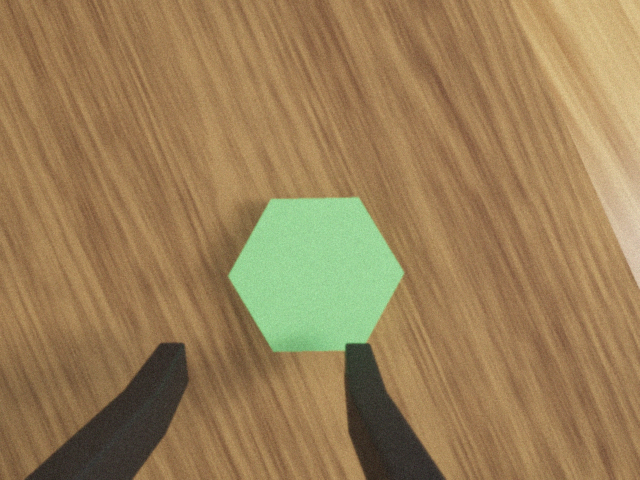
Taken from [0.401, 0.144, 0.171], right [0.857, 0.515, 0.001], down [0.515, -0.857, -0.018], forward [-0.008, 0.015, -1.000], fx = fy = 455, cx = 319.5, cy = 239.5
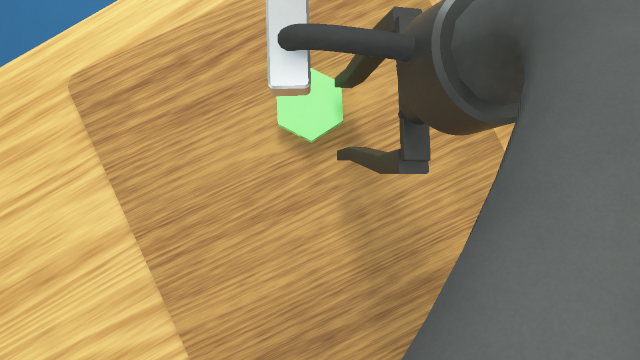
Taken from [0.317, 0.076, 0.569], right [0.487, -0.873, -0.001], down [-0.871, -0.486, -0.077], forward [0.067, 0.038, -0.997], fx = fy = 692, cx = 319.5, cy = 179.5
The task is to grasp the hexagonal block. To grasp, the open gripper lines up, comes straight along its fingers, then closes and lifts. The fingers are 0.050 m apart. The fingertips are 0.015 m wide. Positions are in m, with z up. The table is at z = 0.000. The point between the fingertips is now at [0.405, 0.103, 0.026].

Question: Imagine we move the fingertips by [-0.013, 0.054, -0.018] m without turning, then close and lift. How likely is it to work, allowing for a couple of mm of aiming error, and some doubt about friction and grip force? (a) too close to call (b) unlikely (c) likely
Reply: a

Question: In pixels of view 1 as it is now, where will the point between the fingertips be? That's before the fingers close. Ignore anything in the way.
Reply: [316, 202]

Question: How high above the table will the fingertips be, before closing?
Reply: 0.008 m

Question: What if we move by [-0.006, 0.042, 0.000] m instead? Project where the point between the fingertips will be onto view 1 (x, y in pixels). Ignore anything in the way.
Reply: [318, 241]

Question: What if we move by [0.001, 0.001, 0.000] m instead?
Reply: [271, 362]

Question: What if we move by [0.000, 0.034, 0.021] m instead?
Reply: [321, 275]
